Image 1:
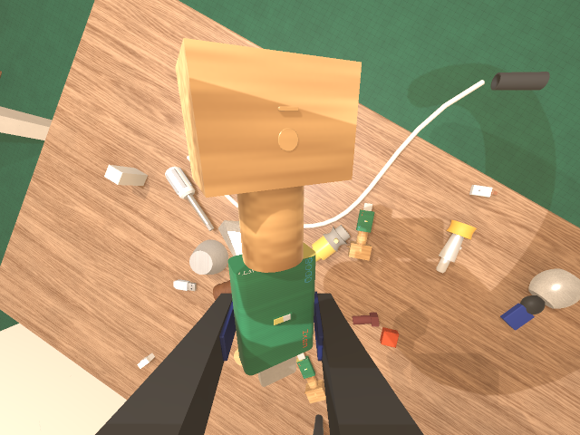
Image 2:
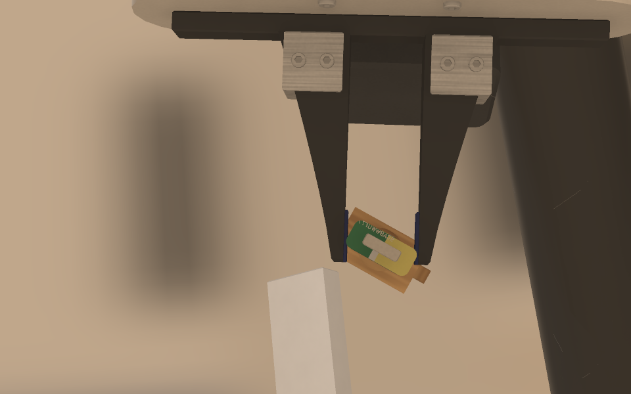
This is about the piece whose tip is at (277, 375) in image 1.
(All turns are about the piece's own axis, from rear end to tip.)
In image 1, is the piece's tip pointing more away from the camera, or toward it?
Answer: Away
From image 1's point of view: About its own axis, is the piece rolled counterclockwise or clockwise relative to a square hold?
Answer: Counterclockwise
